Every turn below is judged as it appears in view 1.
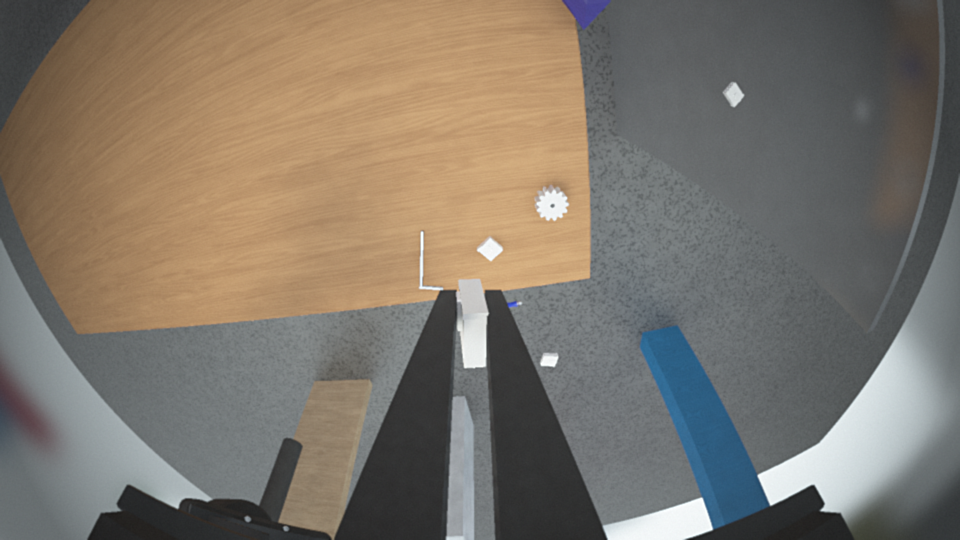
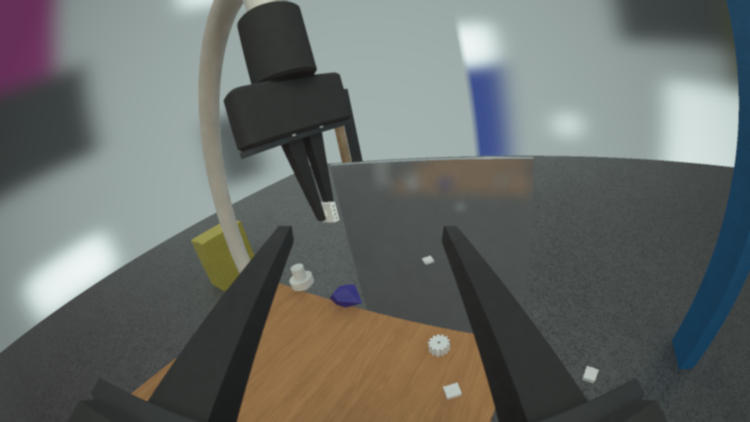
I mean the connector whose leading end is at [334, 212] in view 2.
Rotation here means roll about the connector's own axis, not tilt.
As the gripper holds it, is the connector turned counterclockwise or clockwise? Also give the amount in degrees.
counterclockwise, 5 degrees
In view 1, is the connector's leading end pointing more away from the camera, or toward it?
away
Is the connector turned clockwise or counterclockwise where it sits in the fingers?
counterclockwise
